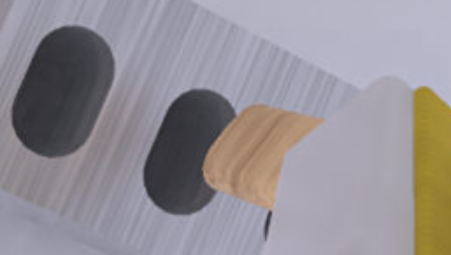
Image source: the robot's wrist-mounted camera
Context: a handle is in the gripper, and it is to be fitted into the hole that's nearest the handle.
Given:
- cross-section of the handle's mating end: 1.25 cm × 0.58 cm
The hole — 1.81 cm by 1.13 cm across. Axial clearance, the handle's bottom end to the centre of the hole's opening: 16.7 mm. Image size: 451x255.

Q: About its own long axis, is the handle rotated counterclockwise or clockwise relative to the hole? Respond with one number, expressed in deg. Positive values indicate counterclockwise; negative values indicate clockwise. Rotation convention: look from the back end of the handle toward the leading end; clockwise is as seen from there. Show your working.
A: Across its leading end, its midline runs from (211, 167) to (247, 121)
Matched to the hole, that would run from (217, 170) to (241, 117)
So it's rolled about 14° clockwise
Final answer: -14
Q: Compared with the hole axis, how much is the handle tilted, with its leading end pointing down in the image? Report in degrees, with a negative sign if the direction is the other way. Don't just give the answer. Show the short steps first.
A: Leading end at (229, 144)
10 mm back along its center line: (258, 152)
If it were straight, that would be at (261, 147)
The difference has a component of 6.2 px down in the image
At about 8.14 px/mm, that's 6.2 / 8.14 = 0.8 mm
Its back end leans asin(0.8 / 10) = 5° that way, so its leading end points up in the image
Final answer: -5
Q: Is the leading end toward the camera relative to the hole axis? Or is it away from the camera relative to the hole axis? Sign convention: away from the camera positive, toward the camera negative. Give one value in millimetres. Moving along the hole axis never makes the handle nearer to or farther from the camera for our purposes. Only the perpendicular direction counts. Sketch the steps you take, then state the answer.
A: Leading end at (229, 144), hole at (191, 152)
Gap along the axis ≈ 16.7 mm
Pushed straight in, it lands at (182, 139)
Its miss has a component of 10.6 px toward the camera
Scale that way ≈ 6.82 px/mm
Offset = 10.6 / 6.82 = 1.6 mm
Final answer: -1.6
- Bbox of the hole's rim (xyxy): [143, 88, 239, 215]
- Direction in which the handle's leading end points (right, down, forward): [-0.45, -0.15, 0.88]
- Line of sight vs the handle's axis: 22 deg
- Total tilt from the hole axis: 5 deg
